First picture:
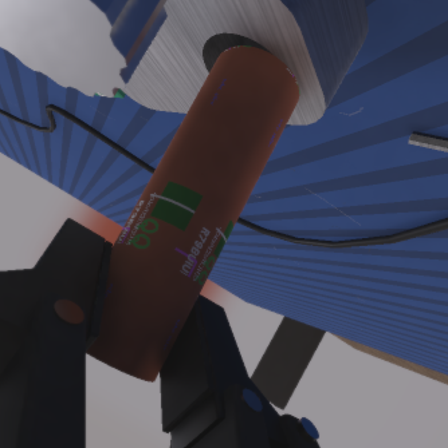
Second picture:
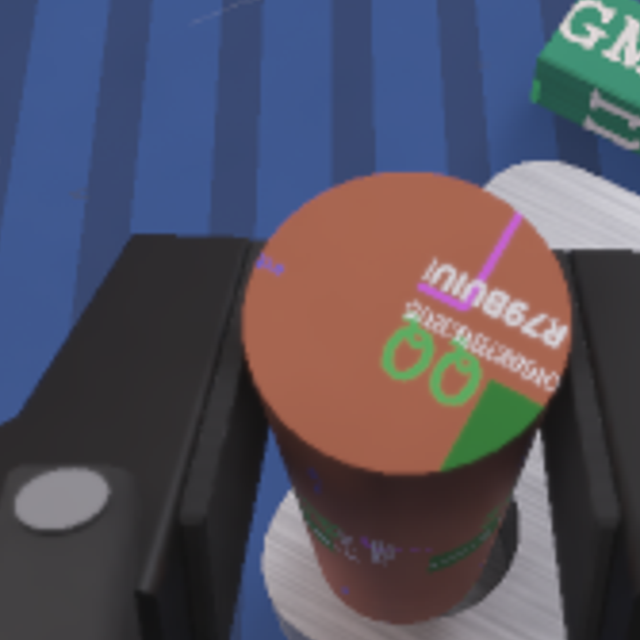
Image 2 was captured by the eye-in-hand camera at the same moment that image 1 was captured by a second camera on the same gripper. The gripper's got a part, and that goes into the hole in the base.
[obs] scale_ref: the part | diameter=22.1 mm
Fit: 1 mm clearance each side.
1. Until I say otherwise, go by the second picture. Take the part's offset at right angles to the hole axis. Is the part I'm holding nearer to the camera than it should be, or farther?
It's nearer than it should be.
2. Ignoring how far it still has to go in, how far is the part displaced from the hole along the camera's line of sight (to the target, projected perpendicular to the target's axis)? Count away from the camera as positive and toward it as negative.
-1.9 mm
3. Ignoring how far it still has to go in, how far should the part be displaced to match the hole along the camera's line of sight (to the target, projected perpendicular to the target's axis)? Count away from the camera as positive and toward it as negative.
+1.9 mm
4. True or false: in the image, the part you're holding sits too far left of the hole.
True
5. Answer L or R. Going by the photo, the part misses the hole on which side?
L
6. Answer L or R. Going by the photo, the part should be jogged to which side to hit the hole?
R
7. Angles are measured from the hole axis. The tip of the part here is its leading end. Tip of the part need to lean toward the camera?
Yes
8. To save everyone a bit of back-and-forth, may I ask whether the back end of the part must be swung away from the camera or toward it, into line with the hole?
Away
